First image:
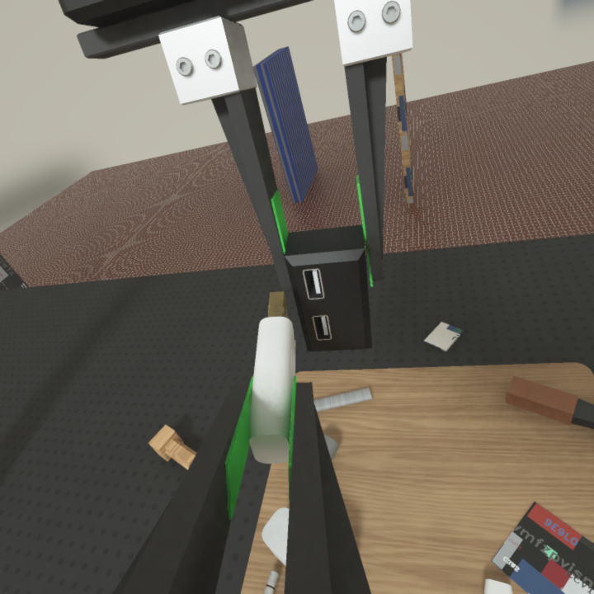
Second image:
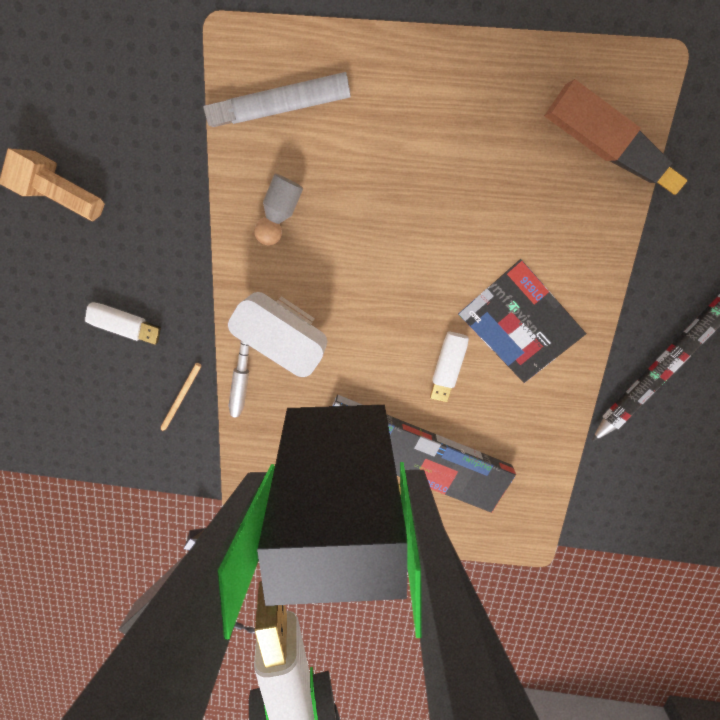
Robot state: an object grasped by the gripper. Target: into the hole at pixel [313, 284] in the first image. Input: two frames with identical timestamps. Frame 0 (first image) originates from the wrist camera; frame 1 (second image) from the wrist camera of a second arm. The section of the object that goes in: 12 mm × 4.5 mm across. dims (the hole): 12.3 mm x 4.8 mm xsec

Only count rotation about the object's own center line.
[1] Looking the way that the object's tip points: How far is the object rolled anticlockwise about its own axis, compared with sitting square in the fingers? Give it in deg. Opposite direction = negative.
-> 4
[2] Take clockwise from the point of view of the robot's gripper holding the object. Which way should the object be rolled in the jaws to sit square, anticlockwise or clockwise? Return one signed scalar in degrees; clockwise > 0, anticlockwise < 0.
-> 4
